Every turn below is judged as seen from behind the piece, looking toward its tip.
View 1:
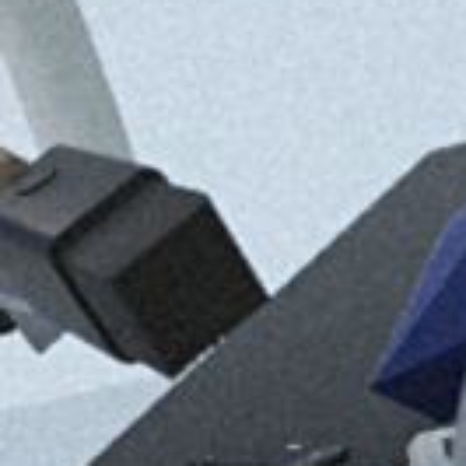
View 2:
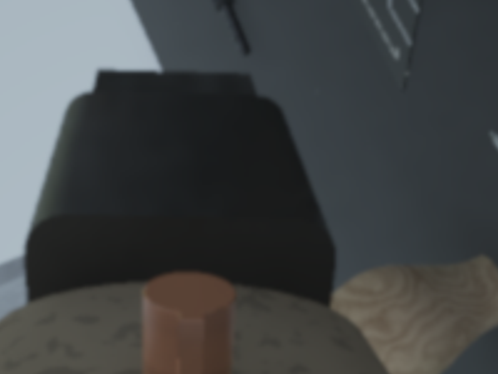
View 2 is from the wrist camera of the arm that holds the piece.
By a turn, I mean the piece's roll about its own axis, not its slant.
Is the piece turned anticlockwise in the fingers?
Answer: Yes
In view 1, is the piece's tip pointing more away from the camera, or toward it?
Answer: Toward
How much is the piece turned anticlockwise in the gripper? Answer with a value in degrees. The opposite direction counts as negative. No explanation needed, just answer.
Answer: 1.5
